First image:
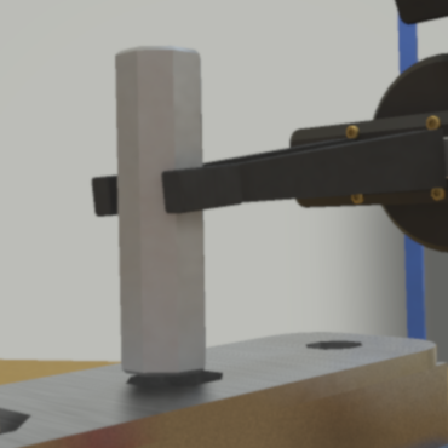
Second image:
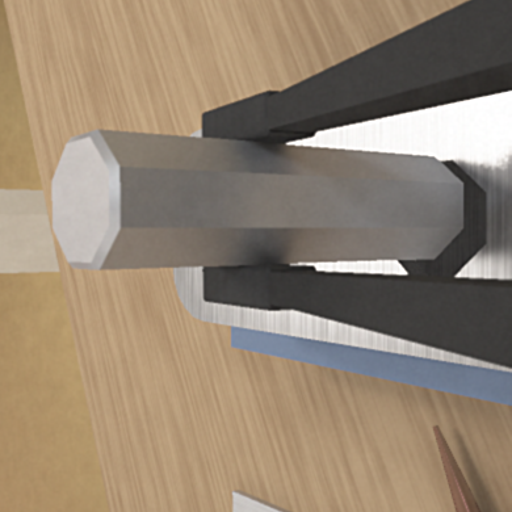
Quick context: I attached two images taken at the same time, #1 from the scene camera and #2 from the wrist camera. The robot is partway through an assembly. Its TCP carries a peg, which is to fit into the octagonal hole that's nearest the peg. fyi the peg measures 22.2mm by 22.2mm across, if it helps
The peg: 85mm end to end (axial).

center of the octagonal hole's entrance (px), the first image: (175, 377)
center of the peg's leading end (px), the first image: (164, 370)
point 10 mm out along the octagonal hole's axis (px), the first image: (173, 341)
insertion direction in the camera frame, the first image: [0.04, 1.00, 0.06]
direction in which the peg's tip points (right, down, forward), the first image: [0.02, 1.00, 0.04]
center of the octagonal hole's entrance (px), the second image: (430, 220)
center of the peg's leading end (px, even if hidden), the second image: (419, 208)
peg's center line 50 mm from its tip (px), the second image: (245, 204)
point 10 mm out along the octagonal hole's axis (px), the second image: (399, 219)
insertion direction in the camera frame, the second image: [0.89, -0.02, 0.45]
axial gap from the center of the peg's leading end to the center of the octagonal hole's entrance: 0.2 cm
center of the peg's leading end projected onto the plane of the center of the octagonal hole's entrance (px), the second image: (425, 208)
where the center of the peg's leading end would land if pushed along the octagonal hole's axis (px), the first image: (164, 377)
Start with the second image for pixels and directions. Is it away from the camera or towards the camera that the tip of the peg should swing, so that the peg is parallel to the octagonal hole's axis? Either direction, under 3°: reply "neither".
neither
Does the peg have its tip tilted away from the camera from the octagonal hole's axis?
yes
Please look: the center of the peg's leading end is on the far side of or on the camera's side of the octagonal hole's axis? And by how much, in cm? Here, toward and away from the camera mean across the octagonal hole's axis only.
far side, 0.2 cm
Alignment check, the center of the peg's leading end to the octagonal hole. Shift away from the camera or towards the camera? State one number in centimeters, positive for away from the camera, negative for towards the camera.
-0.2
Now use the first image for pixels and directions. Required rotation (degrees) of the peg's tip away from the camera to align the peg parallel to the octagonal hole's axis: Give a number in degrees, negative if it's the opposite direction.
1
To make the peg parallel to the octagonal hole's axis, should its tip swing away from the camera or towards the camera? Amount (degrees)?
away, 1°
